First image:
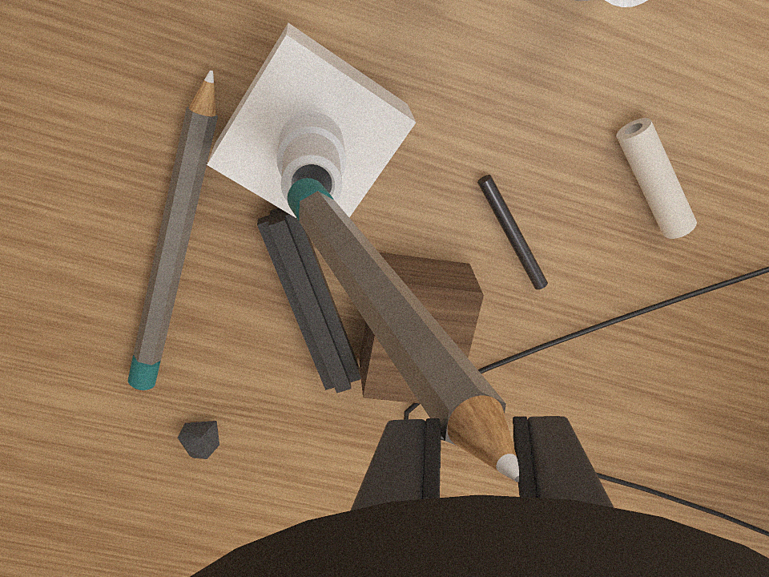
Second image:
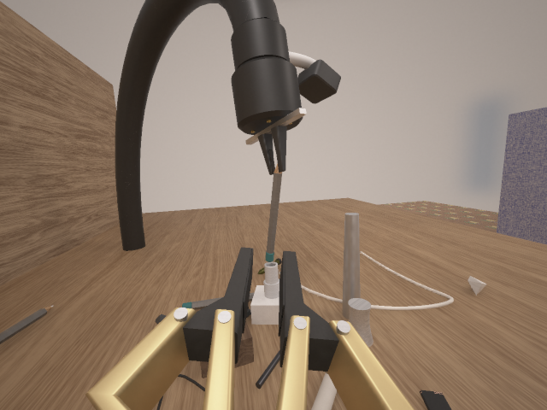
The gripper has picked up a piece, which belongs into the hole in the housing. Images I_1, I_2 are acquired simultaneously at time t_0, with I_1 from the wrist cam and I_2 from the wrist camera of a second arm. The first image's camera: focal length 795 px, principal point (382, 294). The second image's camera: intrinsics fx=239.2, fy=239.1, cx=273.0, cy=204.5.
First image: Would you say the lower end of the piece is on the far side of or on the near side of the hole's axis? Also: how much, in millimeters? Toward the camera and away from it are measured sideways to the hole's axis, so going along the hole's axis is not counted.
Far side, 1.4 mm
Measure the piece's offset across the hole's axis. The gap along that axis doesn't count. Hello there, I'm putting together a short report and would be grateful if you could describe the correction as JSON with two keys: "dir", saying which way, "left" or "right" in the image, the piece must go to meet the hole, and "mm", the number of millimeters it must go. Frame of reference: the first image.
{"dir": "right", "mm": 1.6}
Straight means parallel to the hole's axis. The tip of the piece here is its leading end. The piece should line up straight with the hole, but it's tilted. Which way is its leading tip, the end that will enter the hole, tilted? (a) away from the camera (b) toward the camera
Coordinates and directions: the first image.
a
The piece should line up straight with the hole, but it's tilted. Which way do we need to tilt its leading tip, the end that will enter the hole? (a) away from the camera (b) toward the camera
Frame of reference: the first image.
b
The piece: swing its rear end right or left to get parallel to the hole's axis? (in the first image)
Left
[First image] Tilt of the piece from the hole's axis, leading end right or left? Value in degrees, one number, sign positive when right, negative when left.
-13
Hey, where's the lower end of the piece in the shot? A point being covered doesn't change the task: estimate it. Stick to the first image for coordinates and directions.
(305, 196)
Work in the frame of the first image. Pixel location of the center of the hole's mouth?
(311, 184)
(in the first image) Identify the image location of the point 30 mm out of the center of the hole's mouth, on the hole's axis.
(312, 223)
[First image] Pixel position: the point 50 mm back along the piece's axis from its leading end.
(356, 263)
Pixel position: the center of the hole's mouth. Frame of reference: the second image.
(271, 264)
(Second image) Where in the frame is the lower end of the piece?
(269, 260)
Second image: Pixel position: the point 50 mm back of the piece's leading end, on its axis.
(272, 225)
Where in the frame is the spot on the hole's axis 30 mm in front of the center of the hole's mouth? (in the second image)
(269, 242)
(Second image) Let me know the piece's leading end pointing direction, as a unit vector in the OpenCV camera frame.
[-0.09, 0.94, 0.34]
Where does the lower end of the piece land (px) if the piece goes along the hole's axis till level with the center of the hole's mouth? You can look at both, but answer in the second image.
(269, 264)
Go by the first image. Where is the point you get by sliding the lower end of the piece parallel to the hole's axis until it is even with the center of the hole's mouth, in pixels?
(305, 189)
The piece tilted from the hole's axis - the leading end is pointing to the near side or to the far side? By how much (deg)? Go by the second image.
Far side, 11 degrees
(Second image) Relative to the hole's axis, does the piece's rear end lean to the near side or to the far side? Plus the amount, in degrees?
Near side, 11 degrees
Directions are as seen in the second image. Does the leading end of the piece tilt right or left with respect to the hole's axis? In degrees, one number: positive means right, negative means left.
-7
